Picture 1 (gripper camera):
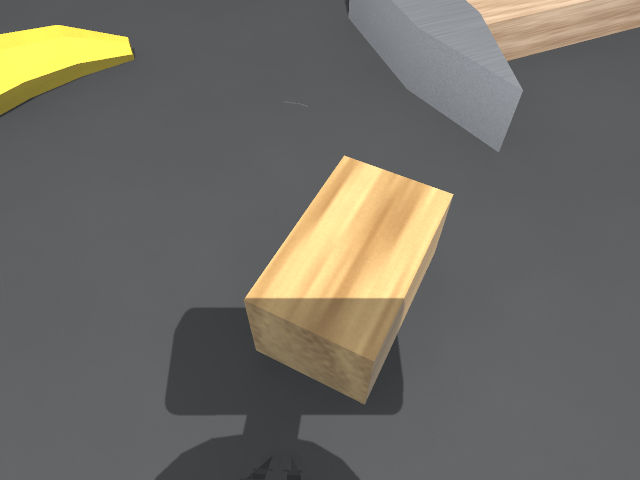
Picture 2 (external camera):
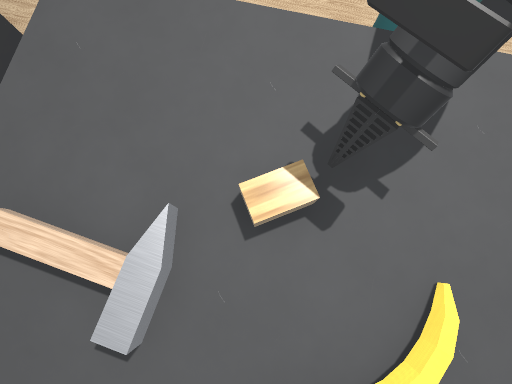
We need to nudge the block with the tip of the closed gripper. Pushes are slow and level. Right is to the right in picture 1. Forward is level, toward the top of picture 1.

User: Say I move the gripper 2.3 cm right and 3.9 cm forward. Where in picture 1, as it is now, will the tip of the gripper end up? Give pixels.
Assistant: [365, 329]

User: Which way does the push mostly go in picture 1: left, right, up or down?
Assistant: up

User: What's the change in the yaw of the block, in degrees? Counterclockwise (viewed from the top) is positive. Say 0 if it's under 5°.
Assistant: 14

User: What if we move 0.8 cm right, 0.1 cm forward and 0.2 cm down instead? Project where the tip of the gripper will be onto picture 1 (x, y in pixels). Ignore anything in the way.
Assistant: [314, 471]

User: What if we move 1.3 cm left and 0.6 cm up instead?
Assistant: [226, 469]
